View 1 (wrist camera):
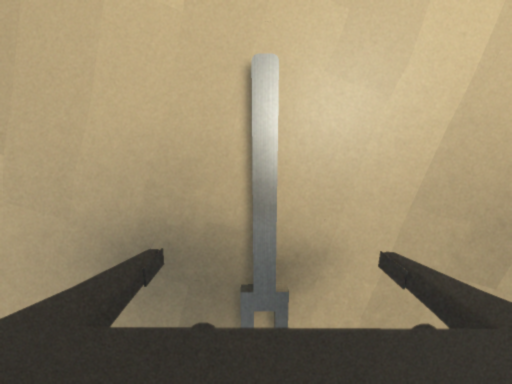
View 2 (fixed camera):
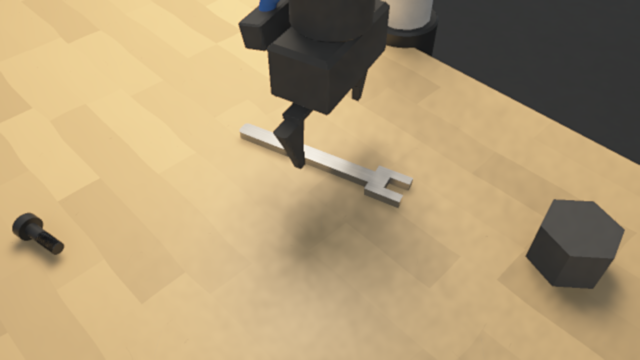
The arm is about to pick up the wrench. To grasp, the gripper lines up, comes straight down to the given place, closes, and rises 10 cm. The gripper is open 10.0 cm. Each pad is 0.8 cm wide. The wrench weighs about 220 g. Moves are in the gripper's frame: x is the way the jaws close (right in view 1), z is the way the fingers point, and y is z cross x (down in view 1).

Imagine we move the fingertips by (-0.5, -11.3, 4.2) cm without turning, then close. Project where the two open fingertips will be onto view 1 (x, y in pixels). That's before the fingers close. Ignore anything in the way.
(174, 30) and (352, 36)

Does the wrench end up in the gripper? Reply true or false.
false

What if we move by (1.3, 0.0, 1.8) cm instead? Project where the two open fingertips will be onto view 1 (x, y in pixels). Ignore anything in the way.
(202, 239) and (382, 242)

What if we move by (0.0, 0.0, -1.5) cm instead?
(148, 274) and (400, 277)

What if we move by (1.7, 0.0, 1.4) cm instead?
(208, 243) and (394, 245)
